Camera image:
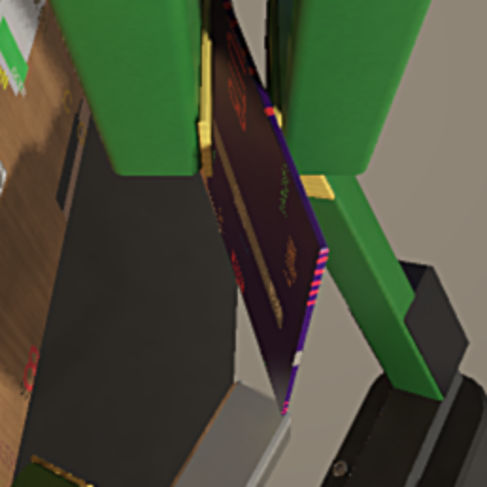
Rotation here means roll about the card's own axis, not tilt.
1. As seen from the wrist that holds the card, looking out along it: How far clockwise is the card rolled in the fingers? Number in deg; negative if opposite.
-18
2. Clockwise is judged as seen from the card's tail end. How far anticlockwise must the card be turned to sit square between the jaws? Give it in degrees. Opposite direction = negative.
-18
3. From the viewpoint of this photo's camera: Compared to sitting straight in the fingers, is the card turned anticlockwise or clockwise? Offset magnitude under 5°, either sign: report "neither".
anticlockwise
